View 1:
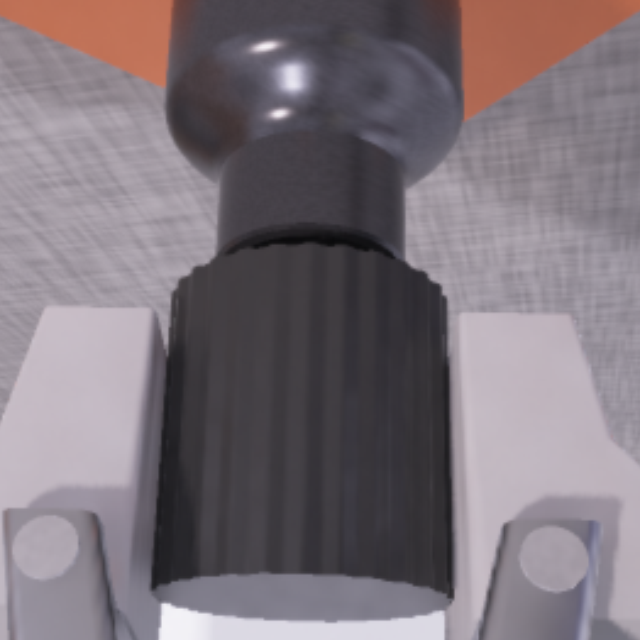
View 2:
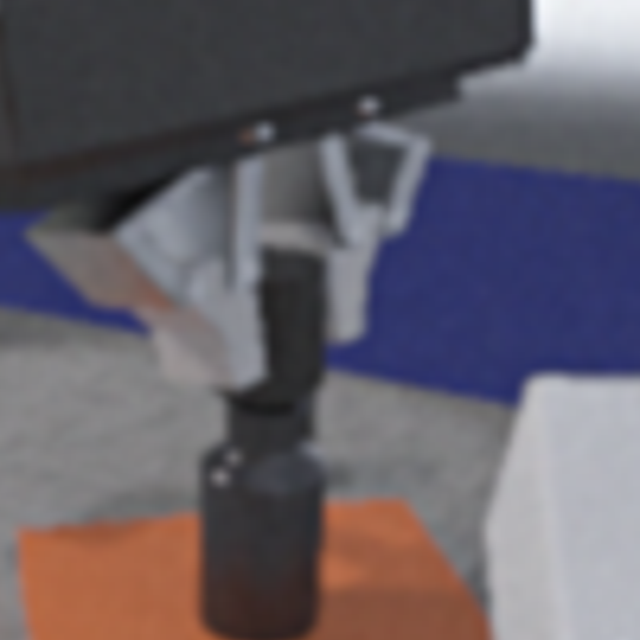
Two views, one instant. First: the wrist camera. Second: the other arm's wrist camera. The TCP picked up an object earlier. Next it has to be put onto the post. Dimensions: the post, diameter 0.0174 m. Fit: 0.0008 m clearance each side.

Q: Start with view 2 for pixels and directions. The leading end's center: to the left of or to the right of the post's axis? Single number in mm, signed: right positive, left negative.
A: 0.0
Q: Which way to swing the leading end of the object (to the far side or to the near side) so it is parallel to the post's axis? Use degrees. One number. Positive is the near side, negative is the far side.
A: 0
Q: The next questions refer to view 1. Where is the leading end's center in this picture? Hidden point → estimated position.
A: (309, 308)
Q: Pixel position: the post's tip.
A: (309, 272)
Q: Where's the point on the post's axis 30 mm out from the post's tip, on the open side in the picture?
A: (301, 603)
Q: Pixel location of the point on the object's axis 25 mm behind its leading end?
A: (302, 585)
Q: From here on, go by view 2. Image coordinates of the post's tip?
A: (265, 397)
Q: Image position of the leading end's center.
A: (265, 382)
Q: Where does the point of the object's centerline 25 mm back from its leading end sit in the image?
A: (269, 267)
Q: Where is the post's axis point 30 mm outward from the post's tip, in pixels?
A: (269, 260)
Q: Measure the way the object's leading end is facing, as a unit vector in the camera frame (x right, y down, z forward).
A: [-0.01, 0.89, 0.46]
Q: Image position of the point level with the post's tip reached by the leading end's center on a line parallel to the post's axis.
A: (265, 397)
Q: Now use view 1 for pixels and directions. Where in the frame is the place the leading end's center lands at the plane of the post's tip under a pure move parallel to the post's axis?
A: (309, 273)
